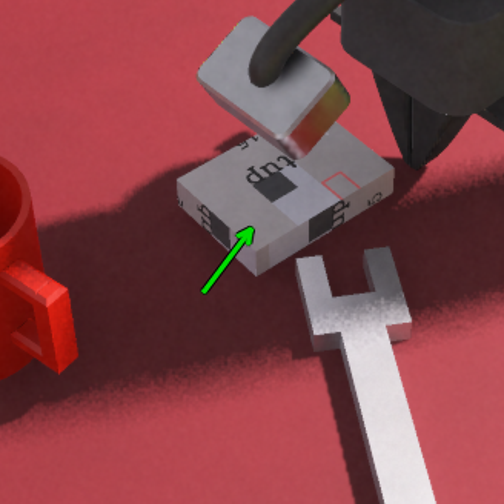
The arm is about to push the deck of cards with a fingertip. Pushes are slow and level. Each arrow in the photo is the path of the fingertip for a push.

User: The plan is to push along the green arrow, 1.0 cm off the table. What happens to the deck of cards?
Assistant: It slides along with almost no turn.
